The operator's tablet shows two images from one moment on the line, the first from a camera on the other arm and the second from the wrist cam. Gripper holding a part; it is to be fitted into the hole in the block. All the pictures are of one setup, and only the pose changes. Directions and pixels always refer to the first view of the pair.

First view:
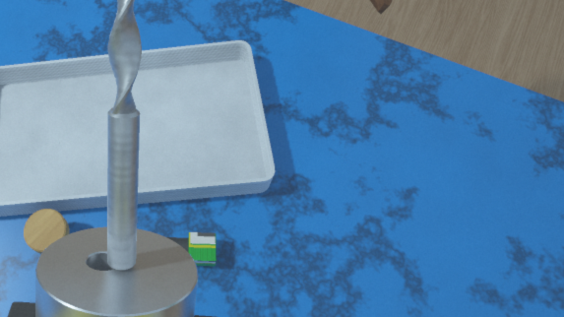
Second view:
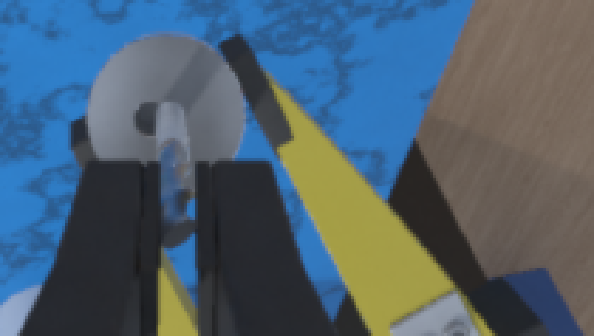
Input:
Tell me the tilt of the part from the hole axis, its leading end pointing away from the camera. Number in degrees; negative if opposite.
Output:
6
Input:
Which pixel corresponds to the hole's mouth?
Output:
(103, 260)
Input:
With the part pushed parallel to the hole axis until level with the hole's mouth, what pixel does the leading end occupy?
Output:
(121, 264)

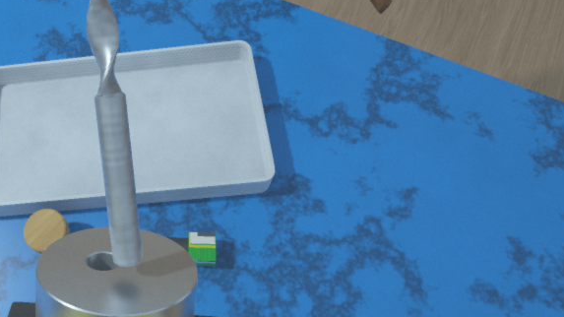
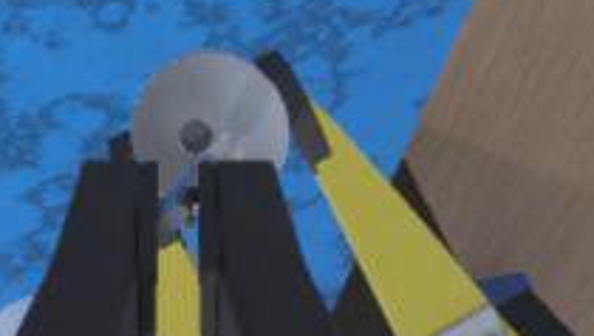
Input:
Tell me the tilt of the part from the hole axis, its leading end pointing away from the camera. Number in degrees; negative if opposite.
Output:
-5
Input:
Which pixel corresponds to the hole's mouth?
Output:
(103, 260)
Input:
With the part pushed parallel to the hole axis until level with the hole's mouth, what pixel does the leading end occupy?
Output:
(127, 275)

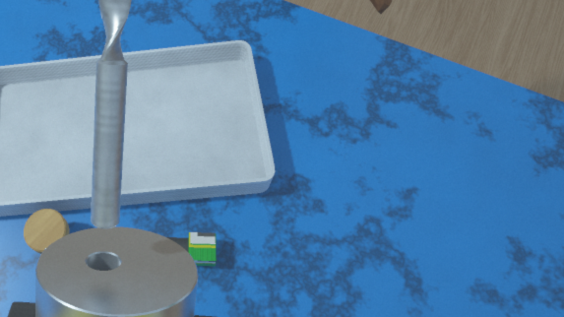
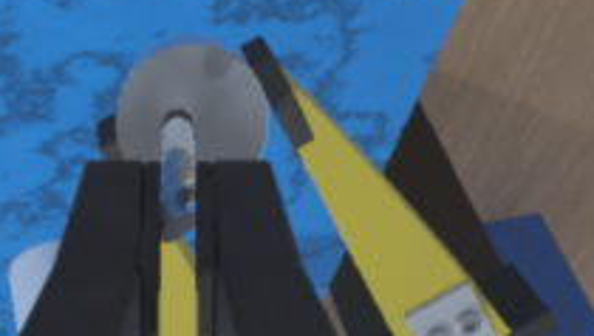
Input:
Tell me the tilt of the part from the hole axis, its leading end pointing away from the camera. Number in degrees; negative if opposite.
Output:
0
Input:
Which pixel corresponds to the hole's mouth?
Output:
(103, 260)
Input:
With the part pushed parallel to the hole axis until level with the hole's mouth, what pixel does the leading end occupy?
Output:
(103, 260)

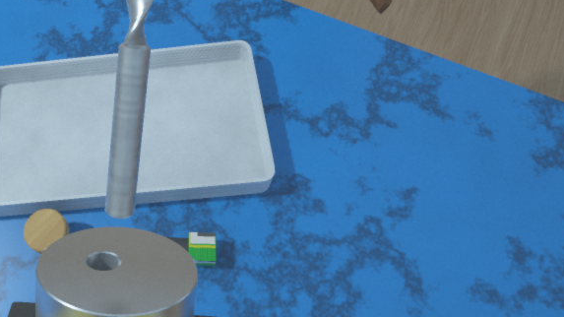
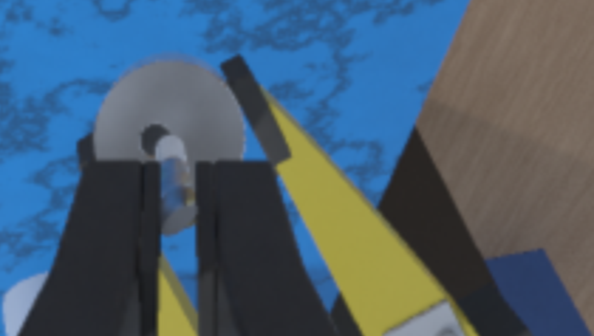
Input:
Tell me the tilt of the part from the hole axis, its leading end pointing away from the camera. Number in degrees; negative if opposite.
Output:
-1
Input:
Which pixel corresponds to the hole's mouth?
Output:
(103, 260)
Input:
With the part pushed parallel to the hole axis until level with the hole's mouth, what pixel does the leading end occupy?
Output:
(116, 265)

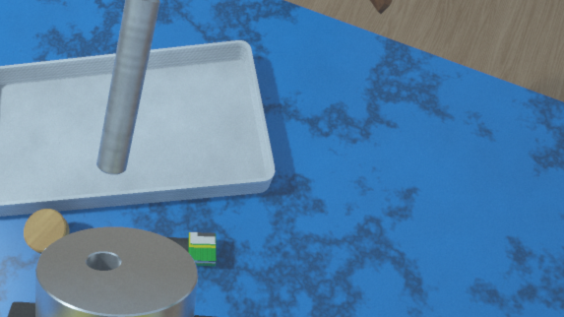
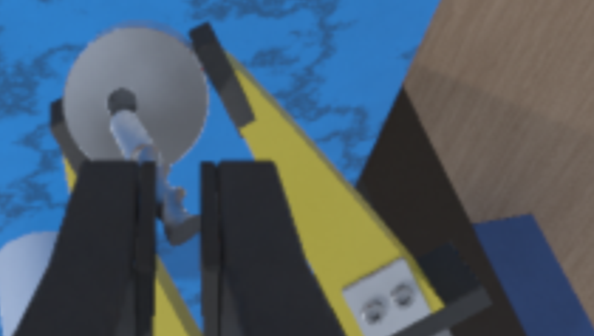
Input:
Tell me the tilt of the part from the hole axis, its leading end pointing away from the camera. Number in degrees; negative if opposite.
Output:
7
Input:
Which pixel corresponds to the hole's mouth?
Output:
(103, 260)
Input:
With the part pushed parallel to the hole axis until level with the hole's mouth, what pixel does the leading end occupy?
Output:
(106, 265)
